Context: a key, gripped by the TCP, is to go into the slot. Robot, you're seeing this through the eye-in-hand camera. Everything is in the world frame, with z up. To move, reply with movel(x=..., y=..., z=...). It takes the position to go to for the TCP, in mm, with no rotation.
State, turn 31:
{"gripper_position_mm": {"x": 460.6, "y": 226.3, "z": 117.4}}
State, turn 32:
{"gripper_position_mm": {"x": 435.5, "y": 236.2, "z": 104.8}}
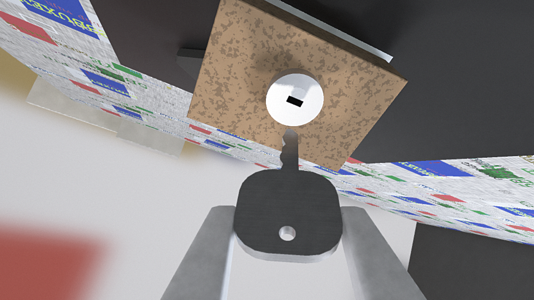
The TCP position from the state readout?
{"x": 435.5, "y": 236.2, "z": 104.8}
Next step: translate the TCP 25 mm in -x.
movel(x=410.5, y=236.2, z=104.8)
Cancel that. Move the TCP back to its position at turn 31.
movel(x=460.6, y=226.3, z=117.4)
